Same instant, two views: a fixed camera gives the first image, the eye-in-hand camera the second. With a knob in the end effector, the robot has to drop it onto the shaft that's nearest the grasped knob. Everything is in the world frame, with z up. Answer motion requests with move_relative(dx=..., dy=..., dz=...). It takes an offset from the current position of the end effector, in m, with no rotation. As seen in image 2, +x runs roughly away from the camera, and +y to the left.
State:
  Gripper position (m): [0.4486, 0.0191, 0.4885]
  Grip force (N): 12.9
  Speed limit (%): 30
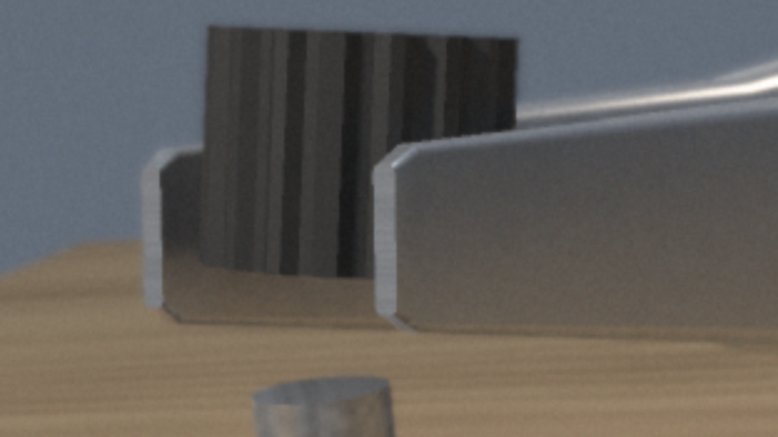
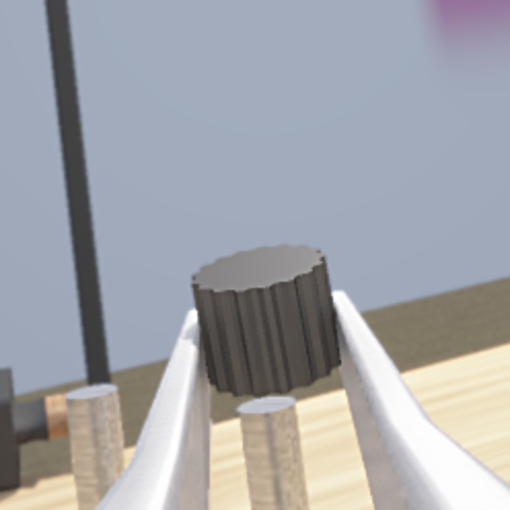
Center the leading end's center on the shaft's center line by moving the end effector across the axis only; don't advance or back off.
move_relative(dx=0.0062, dy=0.0018, dz=0.0000)
